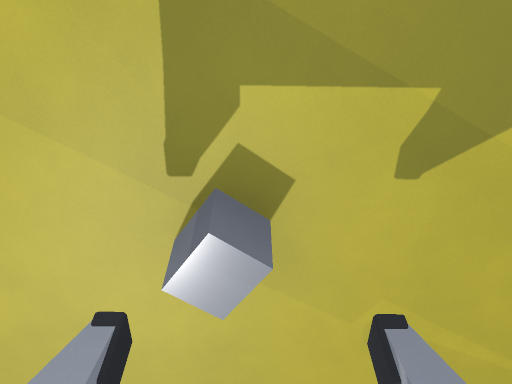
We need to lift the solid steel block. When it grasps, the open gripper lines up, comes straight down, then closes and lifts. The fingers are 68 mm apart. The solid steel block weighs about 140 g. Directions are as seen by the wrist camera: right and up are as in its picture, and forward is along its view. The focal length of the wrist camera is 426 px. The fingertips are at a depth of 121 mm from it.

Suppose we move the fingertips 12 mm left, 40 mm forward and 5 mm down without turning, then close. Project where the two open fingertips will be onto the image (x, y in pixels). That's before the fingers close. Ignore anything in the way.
(129, 305) and (309, 307)

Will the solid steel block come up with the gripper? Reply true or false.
false
